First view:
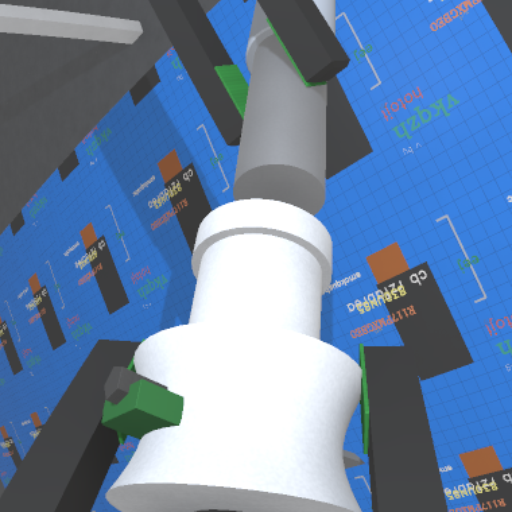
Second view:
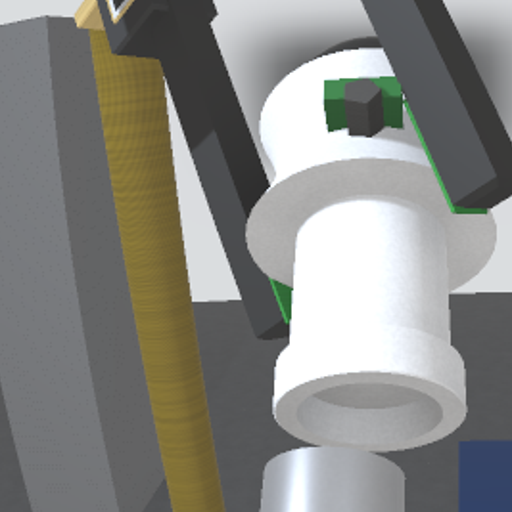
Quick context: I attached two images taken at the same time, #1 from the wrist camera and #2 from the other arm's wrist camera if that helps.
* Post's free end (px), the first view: (279, 196)
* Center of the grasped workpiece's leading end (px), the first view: (264, 245)
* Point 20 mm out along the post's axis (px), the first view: (274, 260)
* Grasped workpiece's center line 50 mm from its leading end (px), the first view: (243, 434)
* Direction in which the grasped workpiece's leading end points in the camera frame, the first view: [0.01, -0.71, 0.71]
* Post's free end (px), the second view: (334, 477)
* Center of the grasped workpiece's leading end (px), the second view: (369, 416)
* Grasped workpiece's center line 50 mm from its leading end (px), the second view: (371, 196)
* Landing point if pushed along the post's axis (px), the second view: (367, 479)
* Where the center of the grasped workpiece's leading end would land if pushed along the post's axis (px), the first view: (267, 206)
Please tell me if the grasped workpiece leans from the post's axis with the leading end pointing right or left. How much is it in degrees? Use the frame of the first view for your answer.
Right, 2 deg
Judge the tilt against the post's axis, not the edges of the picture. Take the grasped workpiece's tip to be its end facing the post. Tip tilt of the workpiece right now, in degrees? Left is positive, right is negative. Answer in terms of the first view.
-2°
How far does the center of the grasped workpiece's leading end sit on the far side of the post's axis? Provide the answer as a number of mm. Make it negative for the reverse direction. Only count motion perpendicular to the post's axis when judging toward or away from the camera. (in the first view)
5
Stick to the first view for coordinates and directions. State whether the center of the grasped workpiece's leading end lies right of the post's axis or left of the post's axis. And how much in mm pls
Left, 3 mm
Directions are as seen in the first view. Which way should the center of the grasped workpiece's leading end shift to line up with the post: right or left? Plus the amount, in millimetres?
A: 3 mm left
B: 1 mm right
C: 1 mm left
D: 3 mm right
D
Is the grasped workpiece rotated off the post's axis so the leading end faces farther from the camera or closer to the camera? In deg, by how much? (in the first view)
Farther, 4 deg
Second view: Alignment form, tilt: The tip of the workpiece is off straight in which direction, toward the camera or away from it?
The tip is off straight by 3° away from the camera.
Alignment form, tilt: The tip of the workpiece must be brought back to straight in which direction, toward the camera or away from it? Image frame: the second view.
The tip must be brought back 3° toward the camera.
